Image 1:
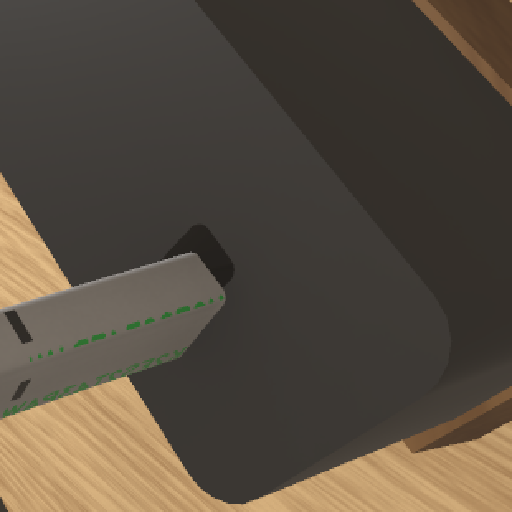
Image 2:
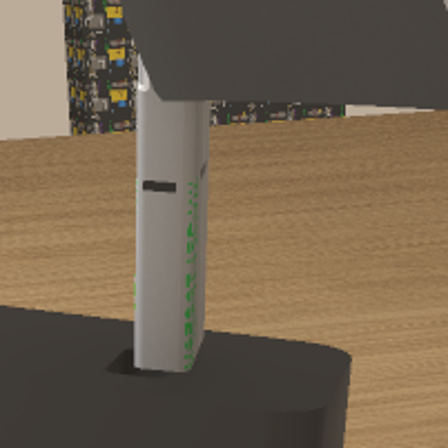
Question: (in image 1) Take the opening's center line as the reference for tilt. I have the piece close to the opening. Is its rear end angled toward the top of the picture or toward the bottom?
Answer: Bottom

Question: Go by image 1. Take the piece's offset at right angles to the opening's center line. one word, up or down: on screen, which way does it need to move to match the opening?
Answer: up

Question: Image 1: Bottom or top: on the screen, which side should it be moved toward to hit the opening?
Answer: top

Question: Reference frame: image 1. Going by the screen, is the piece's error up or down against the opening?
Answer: The error is down on the screen.

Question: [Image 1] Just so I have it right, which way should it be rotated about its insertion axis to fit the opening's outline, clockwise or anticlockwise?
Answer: Clockwise

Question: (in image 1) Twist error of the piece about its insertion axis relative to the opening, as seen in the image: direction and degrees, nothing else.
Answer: counterclockwise 3°

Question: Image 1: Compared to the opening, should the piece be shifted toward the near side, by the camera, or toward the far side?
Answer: Toward the far side, 1.6 mm.

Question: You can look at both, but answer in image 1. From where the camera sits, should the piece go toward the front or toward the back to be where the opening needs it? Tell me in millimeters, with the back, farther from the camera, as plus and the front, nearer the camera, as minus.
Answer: +1.6 mm

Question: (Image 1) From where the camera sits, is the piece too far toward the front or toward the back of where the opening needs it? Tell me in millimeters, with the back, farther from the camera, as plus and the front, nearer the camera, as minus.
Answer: -1.6 mm

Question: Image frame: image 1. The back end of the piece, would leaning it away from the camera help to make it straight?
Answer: No

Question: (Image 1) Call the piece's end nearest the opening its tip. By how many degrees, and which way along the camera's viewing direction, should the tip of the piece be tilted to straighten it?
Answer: 10° away from the camera
